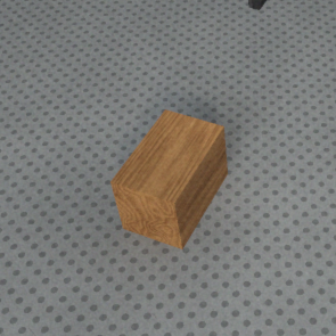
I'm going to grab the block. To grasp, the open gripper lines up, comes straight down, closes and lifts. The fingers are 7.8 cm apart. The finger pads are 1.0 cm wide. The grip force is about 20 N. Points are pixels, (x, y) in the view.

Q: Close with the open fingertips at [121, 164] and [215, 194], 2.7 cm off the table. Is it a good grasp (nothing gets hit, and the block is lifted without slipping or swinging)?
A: Yes.
